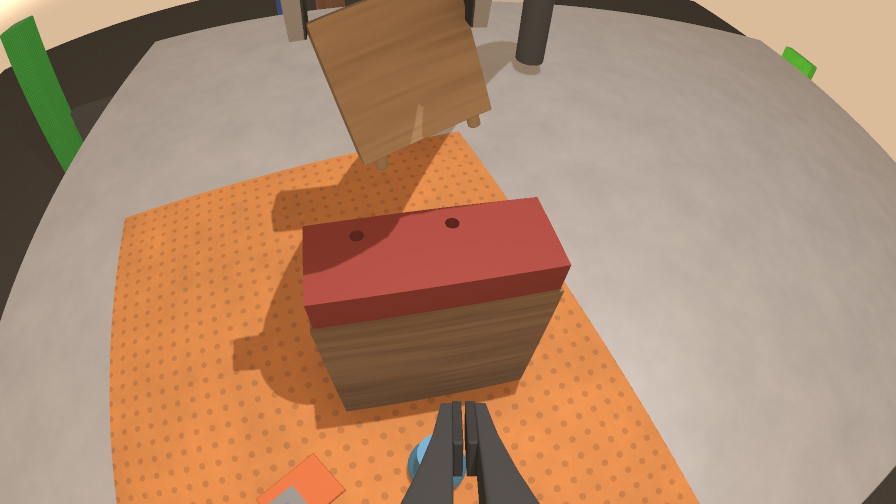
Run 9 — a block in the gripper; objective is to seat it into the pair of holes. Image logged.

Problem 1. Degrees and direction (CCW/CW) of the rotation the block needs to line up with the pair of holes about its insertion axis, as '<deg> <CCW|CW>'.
13 CW

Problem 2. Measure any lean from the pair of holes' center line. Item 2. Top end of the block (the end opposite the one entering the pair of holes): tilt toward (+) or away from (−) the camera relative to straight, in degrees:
-11°

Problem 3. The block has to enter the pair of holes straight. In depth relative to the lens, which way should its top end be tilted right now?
Toward the lens

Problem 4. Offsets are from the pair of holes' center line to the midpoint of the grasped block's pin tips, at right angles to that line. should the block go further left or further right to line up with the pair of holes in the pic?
further left

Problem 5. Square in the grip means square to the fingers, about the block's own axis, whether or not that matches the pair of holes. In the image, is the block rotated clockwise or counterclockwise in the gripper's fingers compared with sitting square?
counterclockwise

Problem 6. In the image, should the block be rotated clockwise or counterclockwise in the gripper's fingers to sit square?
clockwise

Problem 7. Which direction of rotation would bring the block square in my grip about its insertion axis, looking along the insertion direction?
Clockwise

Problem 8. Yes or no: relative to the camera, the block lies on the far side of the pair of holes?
Yes

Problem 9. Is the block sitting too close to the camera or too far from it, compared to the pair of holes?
Too far

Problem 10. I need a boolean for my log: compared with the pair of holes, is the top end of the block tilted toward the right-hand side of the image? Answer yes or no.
no
